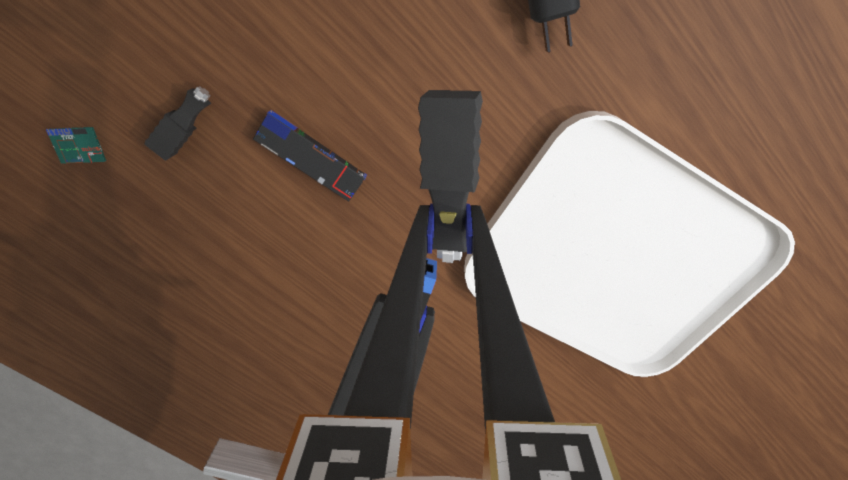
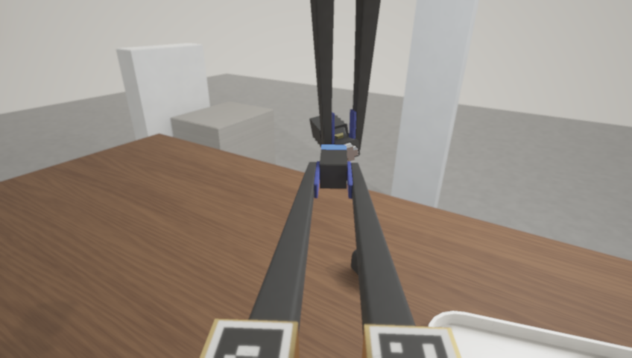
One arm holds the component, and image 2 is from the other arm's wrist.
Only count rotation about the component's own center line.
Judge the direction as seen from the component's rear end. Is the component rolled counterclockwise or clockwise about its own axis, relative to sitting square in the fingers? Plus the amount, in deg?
clockwise, 10°

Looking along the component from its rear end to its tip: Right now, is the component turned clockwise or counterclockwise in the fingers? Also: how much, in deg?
clockwise, 10°

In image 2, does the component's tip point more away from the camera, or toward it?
toward

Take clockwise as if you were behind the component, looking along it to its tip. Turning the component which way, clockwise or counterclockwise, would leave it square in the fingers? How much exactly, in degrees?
counterclockwise, 10°

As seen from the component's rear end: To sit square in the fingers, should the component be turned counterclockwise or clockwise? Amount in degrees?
counterclockwise, 10°
